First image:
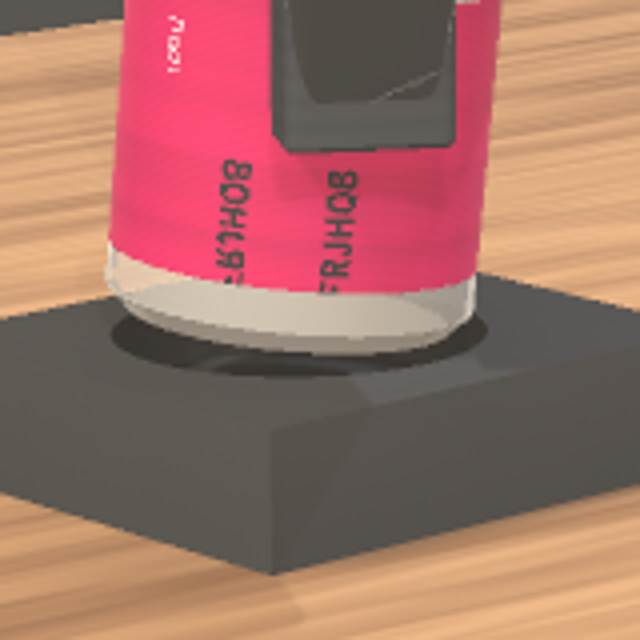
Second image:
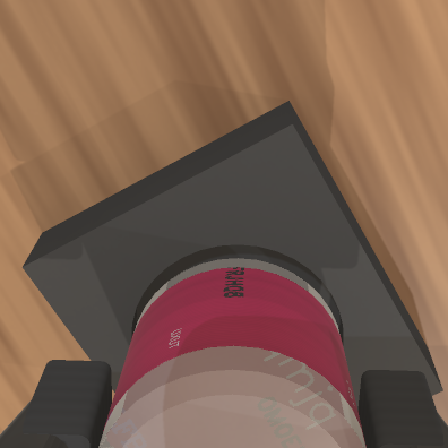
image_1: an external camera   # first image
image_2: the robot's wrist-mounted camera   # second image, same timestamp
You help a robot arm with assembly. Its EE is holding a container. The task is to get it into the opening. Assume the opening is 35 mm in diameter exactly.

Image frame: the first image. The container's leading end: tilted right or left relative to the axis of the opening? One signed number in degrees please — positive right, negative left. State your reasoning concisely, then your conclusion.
Leading end at (288, 315)
10 mm back along its center line: (297, 207)
If it were straight, that would be at (286, 207)
The difference has a component of 10.2 px right
At about 10.92 px/mm, that's 10.2 / 10.92 = 0.9 mm
Its rear end leans asin(0.9 / 10) = 5° that way, so its leading end points left
Answer: -5
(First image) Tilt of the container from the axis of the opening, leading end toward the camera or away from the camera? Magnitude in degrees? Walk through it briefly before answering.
If it were straight, the container would be seen about 77° from end-on
It's seen about 78° from end-on
Its rear end leans 78 - 77 = 1° away from the camera, so its leading end points toward the camera
Answer: toward, 1°
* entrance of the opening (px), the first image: (298, 331)
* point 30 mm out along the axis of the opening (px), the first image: (295, 2)
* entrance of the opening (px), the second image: (237, 340)
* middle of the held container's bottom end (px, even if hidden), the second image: (237, 351)
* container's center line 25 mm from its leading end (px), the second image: (234, 439)
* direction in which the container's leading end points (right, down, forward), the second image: [-0.01, -0.27, 0.96]
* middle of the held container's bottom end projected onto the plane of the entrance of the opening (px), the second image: (237, 345)
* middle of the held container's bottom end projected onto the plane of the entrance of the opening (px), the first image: (288, 332)
